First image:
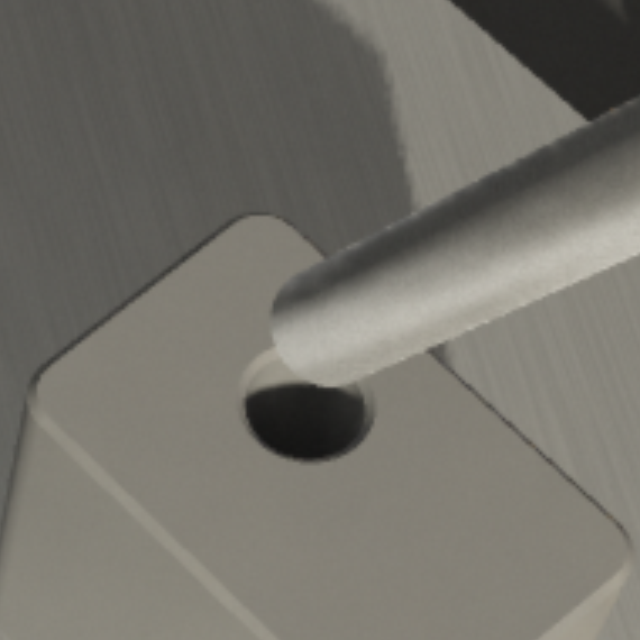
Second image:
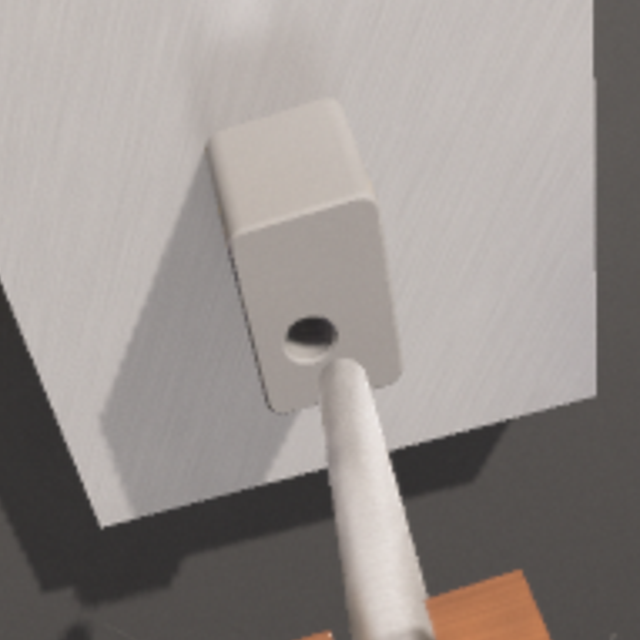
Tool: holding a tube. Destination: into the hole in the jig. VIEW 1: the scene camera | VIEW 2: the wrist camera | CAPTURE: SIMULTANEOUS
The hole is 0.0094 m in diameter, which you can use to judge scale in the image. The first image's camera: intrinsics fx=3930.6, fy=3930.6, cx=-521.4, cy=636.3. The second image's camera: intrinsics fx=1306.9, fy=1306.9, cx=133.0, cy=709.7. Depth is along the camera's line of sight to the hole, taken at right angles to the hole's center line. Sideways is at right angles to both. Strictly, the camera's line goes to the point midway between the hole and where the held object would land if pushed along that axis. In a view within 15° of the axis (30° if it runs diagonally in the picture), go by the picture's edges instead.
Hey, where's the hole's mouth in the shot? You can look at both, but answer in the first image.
[306, 402]

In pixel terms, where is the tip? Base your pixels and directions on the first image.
[326, 327]

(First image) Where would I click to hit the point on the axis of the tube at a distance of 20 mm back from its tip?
[462, 261]

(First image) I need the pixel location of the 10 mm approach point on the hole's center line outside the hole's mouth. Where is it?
[327, 338]

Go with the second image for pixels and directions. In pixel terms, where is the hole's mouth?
[310, 340]

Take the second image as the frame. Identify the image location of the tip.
[342, 383]

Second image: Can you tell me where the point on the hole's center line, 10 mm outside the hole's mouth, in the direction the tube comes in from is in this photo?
[318, 371]

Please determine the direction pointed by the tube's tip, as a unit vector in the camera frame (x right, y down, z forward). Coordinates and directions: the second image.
[0.09, -0.47, 0.88]

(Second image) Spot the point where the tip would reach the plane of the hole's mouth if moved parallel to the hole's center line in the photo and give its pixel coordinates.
[325, 329]

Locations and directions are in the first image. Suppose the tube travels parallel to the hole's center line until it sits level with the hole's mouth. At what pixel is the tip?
[289, 439]

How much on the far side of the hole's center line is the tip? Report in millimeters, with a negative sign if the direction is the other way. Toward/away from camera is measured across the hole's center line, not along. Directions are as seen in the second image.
-1.3

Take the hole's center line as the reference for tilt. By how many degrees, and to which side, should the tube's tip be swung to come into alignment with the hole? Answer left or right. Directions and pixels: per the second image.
1.5 degrees, left

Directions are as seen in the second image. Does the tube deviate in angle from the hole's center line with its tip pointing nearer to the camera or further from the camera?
Further

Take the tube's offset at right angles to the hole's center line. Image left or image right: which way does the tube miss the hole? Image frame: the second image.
Image right

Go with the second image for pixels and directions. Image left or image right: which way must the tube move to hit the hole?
Image left

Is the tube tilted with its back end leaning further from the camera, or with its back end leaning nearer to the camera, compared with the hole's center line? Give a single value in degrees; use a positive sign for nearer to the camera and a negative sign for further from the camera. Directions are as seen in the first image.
9.2

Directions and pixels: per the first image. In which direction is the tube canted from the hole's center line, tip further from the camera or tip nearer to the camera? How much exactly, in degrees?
9.2° further
